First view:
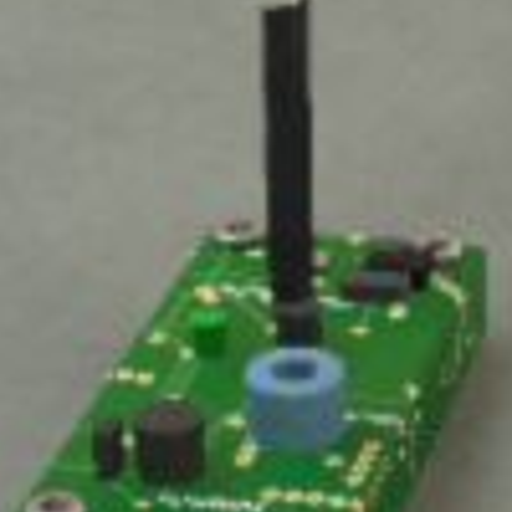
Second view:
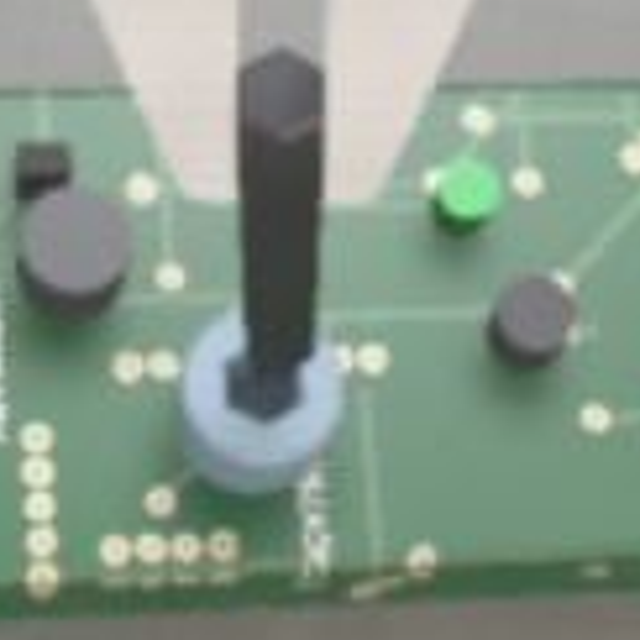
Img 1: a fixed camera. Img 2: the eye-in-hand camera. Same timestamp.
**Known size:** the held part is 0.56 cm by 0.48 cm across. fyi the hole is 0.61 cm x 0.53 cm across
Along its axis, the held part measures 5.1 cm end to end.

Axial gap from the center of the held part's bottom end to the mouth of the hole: 9.5 mm
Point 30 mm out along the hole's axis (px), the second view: [315, 240]
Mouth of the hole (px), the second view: [263, 383]
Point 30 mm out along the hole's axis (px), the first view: [286, 129]
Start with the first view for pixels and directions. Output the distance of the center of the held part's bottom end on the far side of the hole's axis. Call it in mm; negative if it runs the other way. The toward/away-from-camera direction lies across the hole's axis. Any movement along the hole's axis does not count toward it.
0.1
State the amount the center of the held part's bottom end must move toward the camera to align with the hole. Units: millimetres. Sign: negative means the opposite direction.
0.1
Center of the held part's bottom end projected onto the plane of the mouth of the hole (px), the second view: [264, 381]
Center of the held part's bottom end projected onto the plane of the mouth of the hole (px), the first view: [294, 368]
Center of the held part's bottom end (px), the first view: [291, 294]
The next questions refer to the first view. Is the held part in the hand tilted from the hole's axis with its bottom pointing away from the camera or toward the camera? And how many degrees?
Away, 7°
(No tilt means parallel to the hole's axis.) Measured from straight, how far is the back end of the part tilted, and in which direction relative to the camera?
7°, toward the camera
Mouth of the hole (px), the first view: [294, 368]
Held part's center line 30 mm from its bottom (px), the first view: [285, 63]
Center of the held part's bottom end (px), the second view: [279, 339]
